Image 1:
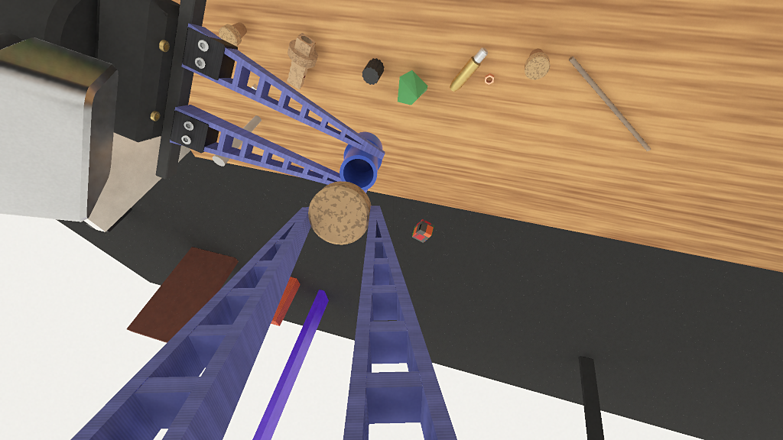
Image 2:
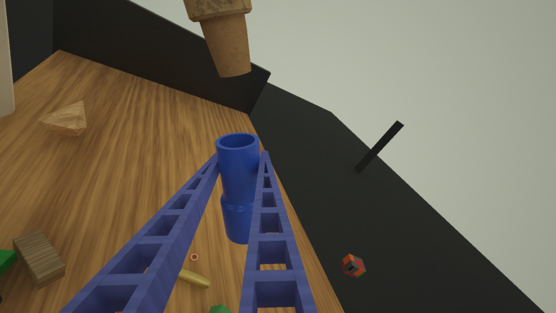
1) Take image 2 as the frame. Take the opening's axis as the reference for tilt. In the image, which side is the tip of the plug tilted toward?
Right
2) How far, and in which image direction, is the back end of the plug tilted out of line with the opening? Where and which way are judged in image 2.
8° to the left
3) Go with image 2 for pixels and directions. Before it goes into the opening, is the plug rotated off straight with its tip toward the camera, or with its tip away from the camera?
It's rotated with its tip away from the camera.
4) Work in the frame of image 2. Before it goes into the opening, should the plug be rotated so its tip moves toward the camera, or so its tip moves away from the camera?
It should be rotated so its tip moves toward the camera.
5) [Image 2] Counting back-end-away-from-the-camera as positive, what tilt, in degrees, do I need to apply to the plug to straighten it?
4 degrees
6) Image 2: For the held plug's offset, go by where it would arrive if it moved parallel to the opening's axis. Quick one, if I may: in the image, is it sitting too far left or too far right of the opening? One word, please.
right
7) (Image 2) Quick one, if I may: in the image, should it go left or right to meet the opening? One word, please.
left
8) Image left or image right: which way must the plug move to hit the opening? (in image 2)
Image left
